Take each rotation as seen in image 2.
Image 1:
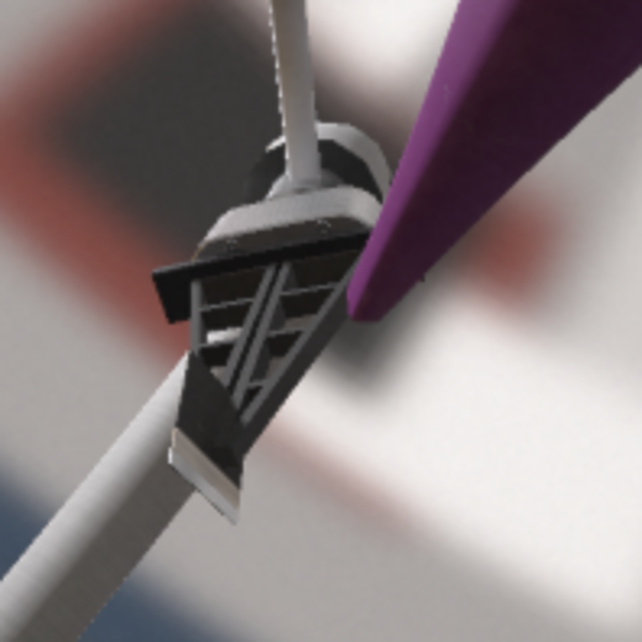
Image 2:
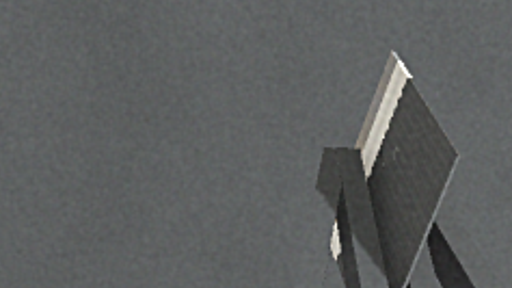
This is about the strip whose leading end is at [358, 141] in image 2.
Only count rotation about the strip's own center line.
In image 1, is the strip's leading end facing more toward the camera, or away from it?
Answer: toward
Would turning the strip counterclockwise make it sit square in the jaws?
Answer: yes
